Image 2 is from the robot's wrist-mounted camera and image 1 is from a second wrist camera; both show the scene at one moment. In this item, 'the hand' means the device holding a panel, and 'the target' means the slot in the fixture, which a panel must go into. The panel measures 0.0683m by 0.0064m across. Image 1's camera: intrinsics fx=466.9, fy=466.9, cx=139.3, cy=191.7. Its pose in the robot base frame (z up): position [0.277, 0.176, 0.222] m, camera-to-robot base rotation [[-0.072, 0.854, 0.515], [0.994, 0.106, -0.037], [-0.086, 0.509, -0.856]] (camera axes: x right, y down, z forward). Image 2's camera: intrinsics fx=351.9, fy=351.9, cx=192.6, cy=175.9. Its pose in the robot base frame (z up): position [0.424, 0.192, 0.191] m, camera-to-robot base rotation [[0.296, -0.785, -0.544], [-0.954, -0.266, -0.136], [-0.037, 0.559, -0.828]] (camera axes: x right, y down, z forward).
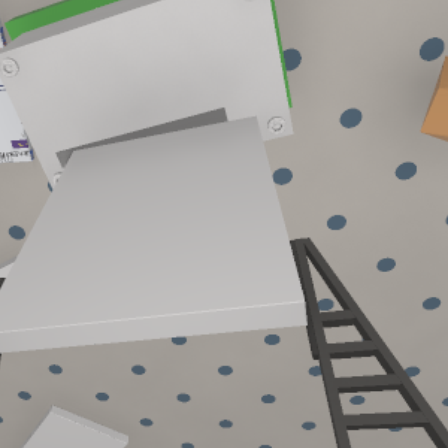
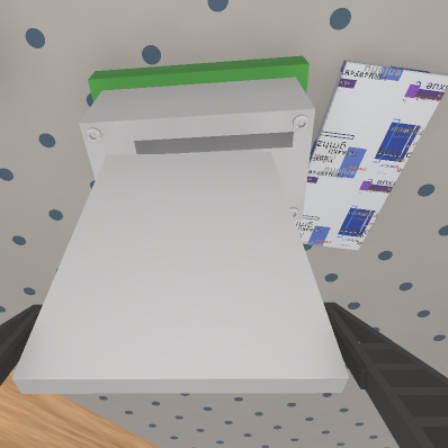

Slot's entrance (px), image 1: [139, 139]
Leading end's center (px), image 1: [162, 141]
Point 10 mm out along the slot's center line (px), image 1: [136, 150]
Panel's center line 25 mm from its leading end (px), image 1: [157, 174]
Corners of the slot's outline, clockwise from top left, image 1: [55, 152], [224, 107], [228, 125], [62, 168]
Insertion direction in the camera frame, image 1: [0.09, -0.51, 0.86]
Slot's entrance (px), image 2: [212, 144]
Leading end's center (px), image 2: [188, 159]
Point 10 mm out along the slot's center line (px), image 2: [213, 155]
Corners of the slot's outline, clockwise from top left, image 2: [134, 140], [293, 131], [292, 147], [137, 155]
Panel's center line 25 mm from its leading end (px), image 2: [186, 195]
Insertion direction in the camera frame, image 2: [0.04, -0.56, 0.83]
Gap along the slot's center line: 10.7 mm
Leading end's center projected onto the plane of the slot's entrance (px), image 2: [189, 147]
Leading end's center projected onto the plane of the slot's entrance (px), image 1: [164, 130]
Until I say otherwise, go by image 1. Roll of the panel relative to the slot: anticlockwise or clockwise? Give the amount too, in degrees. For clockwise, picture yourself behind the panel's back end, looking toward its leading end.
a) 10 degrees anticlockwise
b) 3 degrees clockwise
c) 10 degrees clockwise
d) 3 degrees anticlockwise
b
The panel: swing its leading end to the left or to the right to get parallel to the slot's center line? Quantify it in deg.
1 degree left
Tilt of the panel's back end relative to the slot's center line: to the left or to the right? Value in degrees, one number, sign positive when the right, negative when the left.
-1
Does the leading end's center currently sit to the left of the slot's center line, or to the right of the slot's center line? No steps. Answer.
Right
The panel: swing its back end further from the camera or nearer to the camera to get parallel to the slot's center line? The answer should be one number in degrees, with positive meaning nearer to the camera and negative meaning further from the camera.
1
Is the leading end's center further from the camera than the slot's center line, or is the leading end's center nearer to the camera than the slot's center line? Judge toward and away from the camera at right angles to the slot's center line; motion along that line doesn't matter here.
Nearer
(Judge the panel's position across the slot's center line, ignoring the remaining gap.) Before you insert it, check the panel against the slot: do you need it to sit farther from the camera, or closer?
Farther
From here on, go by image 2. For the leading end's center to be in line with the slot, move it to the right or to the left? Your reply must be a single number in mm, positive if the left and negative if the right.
-10.3
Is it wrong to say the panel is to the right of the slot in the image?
Yes
